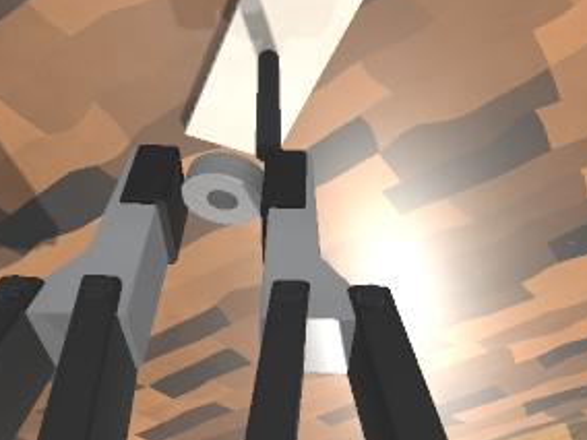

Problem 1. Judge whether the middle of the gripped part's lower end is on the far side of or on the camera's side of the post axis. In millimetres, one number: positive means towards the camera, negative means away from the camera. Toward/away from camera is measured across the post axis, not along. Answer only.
-4.6

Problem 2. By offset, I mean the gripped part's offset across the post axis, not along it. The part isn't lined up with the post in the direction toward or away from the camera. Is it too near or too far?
Too far

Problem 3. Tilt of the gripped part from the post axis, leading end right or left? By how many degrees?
Right, 9.3°

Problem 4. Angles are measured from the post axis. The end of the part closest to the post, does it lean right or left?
It leans right.

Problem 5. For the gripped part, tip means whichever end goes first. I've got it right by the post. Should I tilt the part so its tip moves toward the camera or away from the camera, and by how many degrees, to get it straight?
Tip away from the camera, 7.6°

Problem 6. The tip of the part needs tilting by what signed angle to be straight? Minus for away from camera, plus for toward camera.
-7.6°

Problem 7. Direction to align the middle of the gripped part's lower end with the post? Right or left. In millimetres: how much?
Right, 9.6 mm

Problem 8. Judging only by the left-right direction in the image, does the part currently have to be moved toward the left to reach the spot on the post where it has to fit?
No

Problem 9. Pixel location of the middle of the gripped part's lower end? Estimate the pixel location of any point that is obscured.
[228, 178]

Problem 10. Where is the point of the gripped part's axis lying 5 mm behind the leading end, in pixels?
[224, 194]

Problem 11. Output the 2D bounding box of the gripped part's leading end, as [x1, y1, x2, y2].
[188, 151, 268, 202]

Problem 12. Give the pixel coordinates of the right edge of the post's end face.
[281, 153]

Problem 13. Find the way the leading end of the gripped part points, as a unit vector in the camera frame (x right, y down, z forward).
[0.11, -0.73, 0.68]

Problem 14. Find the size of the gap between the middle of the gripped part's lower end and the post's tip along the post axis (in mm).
4.8 mm

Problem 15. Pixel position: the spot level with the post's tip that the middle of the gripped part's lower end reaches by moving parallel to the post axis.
[229, 165]

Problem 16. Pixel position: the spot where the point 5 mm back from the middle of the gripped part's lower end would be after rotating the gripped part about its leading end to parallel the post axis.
[227, 192]

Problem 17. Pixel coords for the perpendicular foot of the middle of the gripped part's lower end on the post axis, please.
[268, 165]

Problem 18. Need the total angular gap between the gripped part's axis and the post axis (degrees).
12.0°
